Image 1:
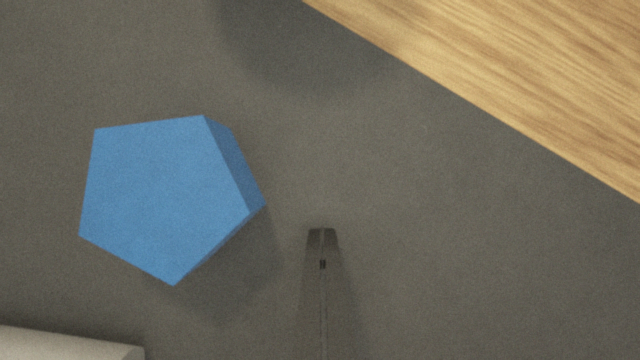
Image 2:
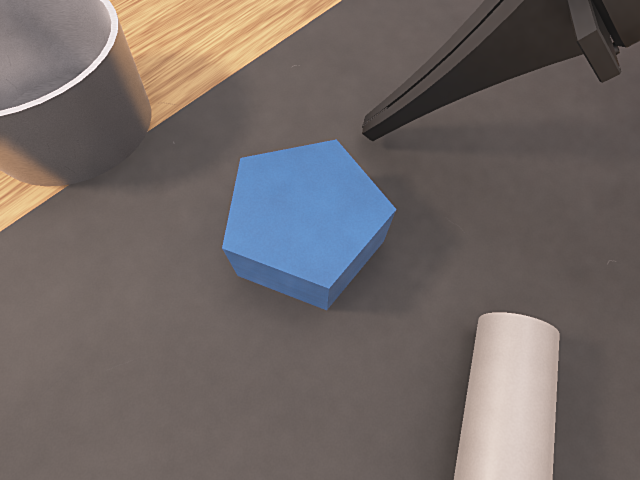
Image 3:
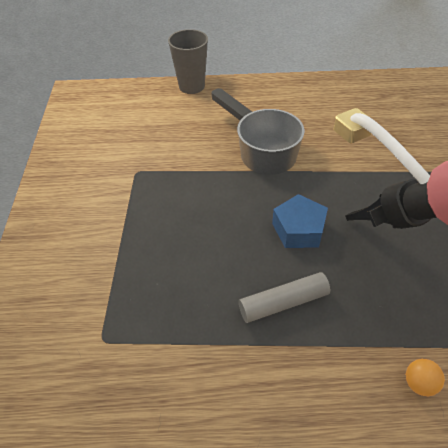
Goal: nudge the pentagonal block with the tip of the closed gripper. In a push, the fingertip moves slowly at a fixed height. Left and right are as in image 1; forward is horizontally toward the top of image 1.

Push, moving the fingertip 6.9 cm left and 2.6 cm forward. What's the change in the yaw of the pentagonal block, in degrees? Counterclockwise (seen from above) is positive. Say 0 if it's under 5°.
10
